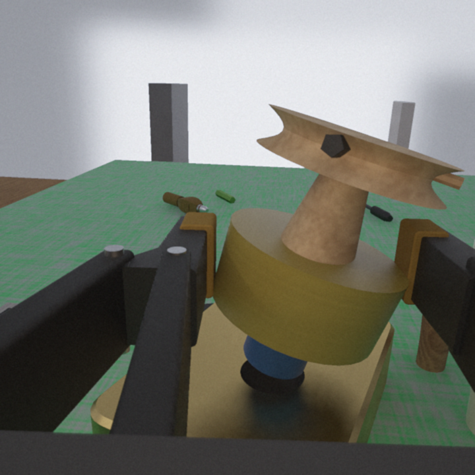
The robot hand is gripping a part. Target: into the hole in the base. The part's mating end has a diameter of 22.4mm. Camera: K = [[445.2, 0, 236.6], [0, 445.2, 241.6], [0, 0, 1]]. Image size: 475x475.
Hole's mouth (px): (272, 372)
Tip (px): (272, 358)
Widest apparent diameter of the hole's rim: 65 px
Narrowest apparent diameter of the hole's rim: 39 px
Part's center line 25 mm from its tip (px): (297, 297)
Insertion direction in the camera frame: [-0.02, 0.94, 0.34]
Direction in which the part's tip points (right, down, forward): [-0.30, 0.90, 0.33]
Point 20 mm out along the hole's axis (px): (275, 322)
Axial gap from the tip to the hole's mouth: 6 mm
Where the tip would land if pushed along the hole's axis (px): (272, 372)
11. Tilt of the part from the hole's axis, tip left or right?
Left
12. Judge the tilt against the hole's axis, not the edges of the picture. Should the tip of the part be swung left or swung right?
It should be swung right.
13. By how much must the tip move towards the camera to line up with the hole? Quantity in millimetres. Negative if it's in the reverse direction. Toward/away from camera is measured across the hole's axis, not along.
0
